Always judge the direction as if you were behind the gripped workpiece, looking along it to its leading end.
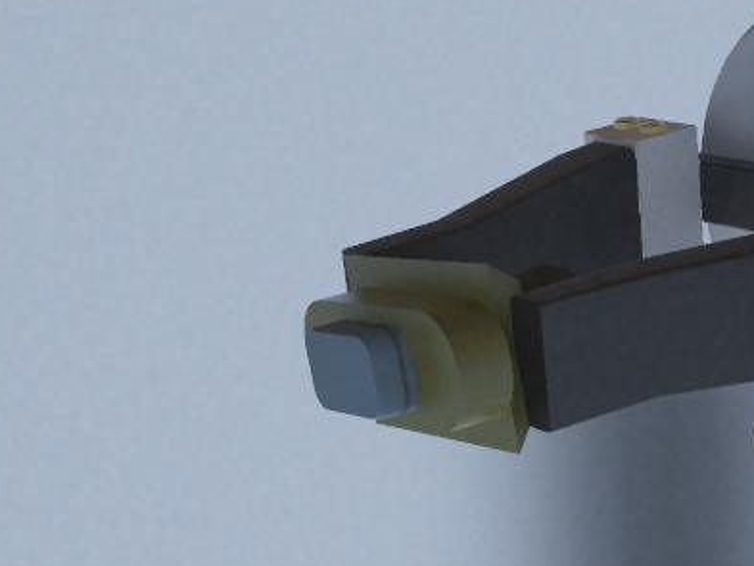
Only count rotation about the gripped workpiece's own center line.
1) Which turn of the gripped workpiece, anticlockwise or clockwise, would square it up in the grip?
Anticlockwise
